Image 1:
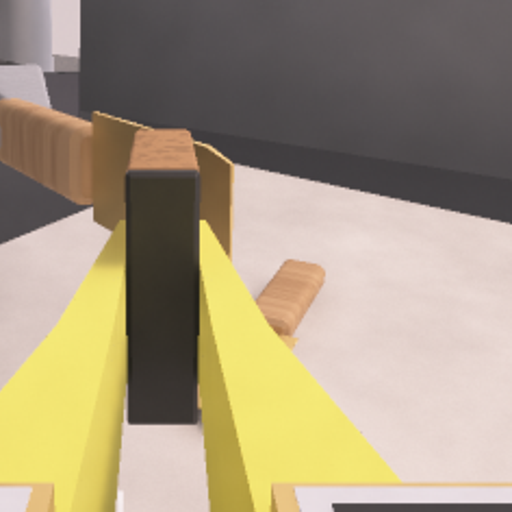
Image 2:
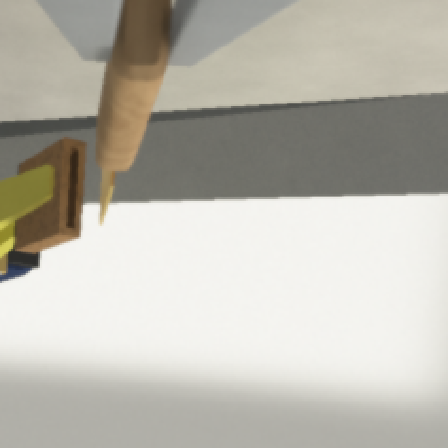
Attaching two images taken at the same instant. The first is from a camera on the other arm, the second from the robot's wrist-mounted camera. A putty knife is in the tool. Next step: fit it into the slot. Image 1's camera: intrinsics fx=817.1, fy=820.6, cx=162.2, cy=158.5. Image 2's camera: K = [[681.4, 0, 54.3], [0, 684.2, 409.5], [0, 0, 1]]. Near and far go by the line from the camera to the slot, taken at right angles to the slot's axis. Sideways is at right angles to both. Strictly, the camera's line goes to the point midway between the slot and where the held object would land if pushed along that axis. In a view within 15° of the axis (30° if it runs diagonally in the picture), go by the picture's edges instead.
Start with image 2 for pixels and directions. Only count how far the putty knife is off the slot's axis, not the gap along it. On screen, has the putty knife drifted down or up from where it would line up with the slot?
Down

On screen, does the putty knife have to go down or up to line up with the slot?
Up

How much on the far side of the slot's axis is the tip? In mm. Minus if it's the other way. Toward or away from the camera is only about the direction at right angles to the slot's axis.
10.3

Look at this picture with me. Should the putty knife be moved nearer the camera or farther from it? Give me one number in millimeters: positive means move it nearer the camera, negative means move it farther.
+10.3 mm

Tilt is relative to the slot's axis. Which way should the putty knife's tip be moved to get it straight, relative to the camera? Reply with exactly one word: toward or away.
toward

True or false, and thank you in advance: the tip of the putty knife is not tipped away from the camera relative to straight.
False

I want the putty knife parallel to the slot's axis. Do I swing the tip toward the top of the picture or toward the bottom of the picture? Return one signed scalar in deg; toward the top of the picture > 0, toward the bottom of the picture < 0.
13.0
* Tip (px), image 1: (231, 226)
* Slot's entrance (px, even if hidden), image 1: (162, 228)
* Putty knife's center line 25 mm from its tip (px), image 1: (161, 196)
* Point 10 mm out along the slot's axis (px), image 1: (162, 214)
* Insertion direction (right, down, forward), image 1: [0.00, 0.18, -0.98]
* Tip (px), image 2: (101, 194)
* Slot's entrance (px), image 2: (72, 188)
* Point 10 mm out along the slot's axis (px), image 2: (87, 181)
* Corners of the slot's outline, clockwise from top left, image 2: (70, 147), (78, 149), (74, 228), (66, 227)
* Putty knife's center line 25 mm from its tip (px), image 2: (106, 173)
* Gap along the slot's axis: 0.5 mm
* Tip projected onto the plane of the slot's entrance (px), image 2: (100, 194)
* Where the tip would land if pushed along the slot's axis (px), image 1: (231, 227)
